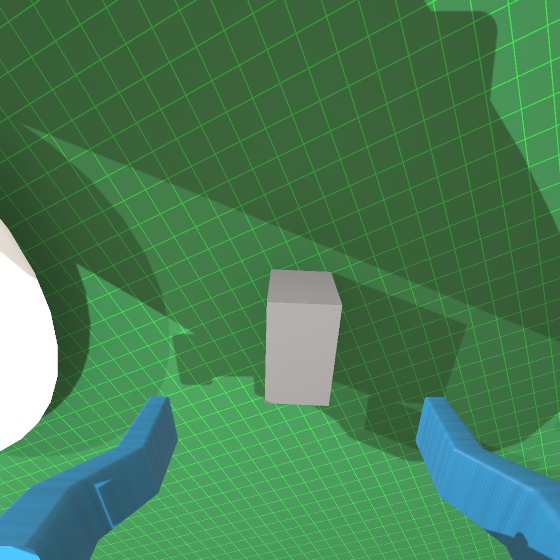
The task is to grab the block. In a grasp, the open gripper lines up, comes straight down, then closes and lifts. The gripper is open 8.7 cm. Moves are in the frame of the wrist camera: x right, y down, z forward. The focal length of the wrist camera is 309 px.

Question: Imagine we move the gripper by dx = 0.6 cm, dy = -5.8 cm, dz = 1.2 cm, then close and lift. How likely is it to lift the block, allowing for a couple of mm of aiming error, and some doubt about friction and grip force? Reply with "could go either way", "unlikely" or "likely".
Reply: could go either way

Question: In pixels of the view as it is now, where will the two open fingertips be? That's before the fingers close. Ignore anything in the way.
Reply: (199, 259) and (420, 257)

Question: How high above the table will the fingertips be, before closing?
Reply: 0.8 cm

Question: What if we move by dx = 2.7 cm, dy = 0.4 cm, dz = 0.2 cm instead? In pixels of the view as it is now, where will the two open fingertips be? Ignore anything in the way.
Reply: (249, 428) and (492, 429)

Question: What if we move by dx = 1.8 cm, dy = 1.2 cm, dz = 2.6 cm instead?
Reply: (234, 420) and (433, 420)

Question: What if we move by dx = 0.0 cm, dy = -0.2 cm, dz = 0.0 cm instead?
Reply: (173, 413) and (419, 413)

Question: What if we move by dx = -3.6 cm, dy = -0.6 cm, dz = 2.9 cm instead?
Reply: (116, 376) and (309, 376)

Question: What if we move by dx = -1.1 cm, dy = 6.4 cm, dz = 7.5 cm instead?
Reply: (199, 470) and (344, 471)
